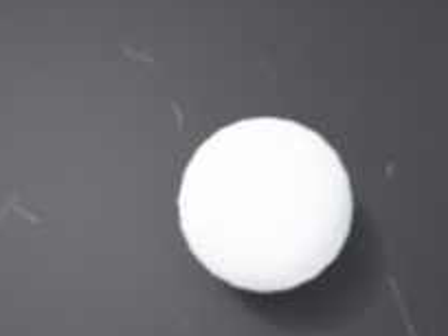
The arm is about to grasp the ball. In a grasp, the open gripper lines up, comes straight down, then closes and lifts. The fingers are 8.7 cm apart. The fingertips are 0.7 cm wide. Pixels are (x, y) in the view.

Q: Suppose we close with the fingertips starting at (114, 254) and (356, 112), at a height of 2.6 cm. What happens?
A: It's held firmly, and lifts cleanly.
